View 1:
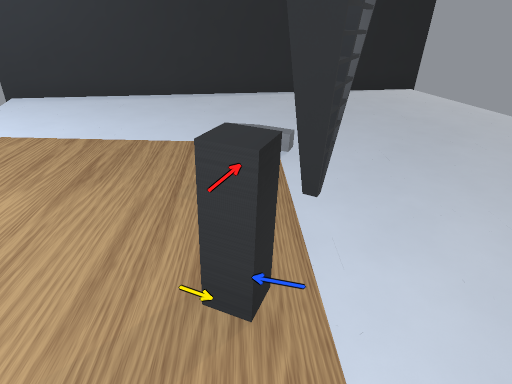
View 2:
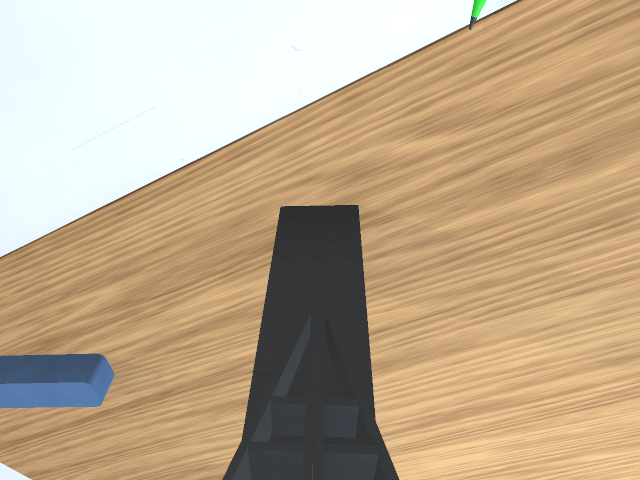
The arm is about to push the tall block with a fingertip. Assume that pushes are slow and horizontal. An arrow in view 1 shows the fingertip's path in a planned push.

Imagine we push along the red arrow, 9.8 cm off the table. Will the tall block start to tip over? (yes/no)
yes

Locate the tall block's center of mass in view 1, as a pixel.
(238, 225)
